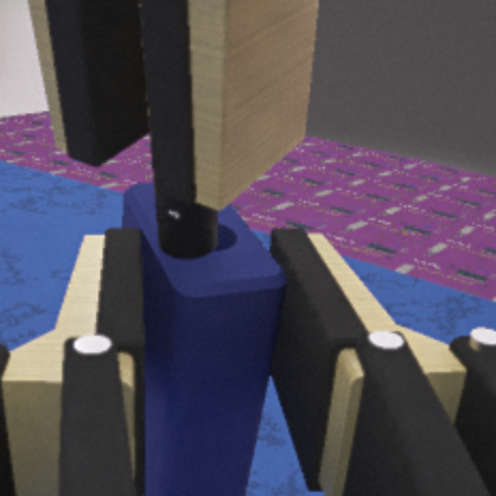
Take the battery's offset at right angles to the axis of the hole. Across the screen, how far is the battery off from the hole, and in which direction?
3 mm to the left

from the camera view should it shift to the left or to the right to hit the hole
to the right

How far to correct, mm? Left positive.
-3 mm

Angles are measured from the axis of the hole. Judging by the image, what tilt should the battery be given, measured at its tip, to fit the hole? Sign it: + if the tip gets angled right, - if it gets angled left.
-6°

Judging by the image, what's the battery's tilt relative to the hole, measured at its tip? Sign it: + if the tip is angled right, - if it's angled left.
6°

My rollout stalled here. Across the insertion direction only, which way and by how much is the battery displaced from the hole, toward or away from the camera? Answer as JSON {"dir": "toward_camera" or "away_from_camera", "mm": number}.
{"dir": "toward_camera", "mm": 5}

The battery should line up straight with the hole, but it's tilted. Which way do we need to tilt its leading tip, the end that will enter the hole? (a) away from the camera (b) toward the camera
b

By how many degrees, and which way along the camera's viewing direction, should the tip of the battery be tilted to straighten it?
9° toward the camera
